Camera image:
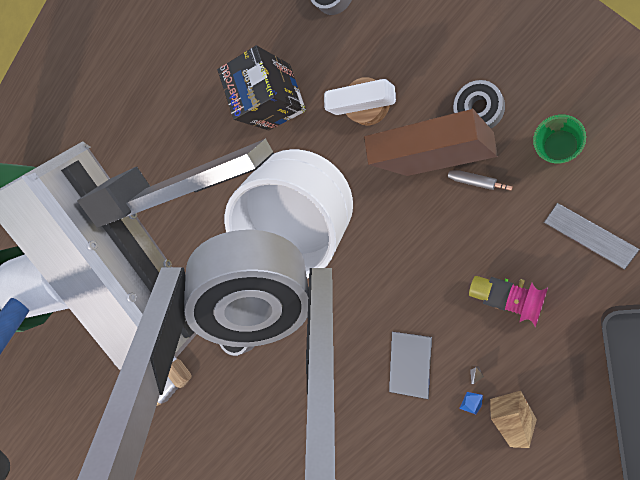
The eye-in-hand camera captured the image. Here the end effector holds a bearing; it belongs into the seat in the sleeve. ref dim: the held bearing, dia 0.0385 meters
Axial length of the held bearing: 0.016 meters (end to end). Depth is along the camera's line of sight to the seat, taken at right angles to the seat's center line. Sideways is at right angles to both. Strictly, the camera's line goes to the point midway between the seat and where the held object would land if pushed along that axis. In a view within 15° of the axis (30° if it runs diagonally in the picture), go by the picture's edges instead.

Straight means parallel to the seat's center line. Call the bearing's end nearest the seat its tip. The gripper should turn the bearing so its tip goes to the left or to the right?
So the tip goes to the right.
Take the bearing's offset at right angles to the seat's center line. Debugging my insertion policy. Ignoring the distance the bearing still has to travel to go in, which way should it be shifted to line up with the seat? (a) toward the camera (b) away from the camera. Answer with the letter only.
b
